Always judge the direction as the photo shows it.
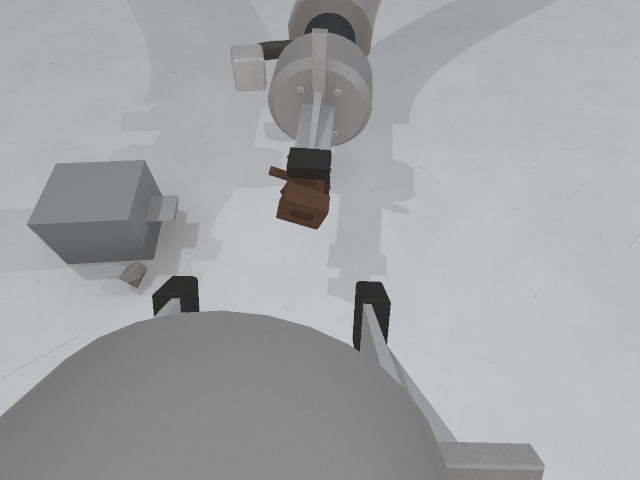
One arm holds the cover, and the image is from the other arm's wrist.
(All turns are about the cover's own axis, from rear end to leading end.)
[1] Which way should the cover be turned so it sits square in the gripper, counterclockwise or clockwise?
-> counterclockwise
